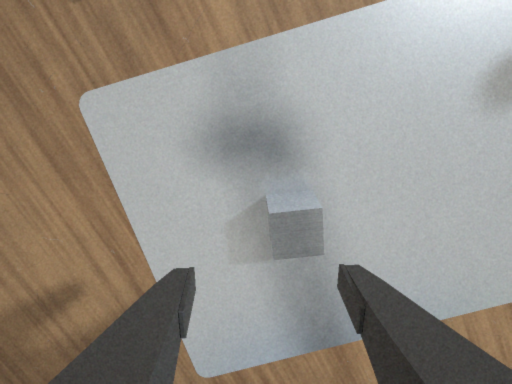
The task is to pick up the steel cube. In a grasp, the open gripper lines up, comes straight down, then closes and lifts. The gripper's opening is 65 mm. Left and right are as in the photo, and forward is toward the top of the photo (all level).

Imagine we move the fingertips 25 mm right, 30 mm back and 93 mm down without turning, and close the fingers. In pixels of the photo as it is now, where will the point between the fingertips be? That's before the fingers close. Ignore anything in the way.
[293, 239]

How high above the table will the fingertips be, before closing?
13 mm

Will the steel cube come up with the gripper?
Yes.
